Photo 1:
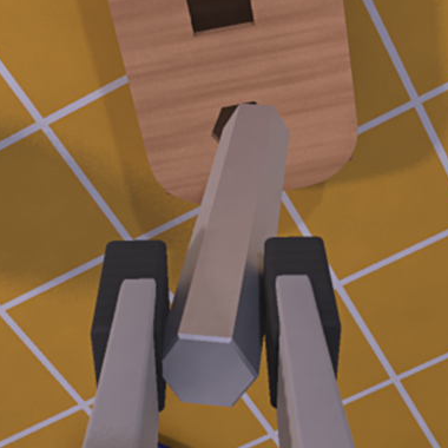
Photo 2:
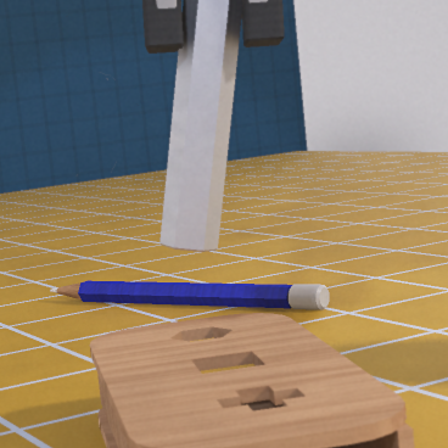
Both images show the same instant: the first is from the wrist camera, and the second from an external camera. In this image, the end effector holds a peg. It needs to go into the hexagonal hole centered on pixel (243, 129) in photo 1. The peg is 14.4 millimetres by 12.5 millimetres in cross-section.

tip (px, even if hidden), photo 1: (256,129)
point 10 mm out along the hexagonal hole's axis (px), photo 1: (246,148)
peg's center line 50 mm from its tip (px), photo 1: (224,283)
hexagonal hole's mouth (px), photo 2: (201,334)
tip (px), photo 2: (188,247)
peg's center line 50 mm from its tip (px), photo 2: (208,44)
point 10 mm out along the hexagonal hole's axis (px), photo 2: (197,296)
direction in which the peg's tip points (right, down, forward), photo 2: [-0.10, 0.99, 0.12]
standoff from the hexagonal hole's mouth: 24.9 mm
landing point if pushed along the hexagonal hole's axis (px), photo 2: (198,345)
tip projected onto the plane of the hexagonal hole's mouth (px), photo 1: (246,82)
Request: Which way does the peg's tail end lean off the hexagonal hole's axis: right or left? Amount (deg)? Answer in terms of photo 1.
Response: left, 11.6°
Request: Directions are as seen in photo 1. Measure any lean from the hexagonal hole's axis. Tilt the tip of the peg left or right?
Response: Left
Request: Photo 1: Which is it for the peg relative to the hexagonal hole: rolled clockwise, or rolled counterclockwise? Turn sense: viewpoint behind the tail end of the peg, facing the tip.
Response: clockwise
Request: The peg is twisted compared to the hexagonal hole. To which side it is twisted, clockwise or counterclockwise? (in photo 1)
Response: Clockwise
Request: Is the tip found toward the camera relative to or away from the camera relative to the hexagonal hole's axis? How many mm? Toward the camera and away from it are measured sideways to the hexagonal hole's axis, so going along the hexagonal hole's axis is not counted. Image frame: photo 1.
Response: toward, 12.8 mm
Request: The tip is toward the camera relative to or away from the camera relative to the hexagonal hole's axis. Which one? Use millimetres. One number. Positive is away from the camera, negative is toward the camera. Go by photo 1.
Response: -12.8
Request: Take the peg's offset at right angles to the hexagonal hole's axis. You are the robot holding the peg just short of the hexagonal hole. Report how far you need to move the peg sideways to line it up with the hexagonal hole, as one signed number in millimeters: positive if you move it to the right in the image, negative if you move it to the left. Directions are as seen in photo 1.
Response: -3.1 mm
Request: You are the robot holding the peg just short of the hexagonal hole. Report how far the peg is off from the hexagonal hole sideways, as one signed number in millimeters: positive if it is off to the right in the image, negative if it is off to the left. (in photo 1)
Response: +3.1 mm
